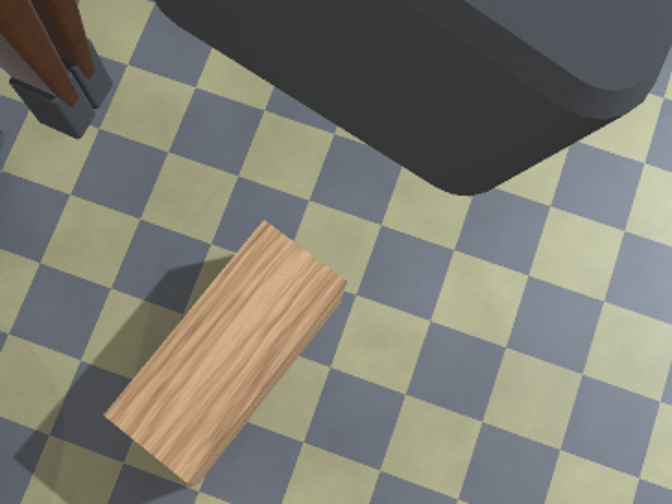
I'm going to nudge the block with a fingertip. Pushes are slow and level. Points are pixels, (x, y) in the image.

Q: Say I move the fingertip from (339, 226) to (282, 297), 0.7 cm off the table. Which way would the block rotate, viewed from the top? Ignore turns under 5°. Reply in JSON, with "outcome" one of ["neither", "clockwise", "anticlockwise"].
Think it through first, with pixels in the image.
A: In the image, it goes mostly down.
The center of mass is at (230, 354). Projected to the push's height, it's at (232, 359).
The push's line passes through the center of mass.
Pushing down, through the center of mass, slides it with almost no turn.
Answer: {"outcome": "neither"}
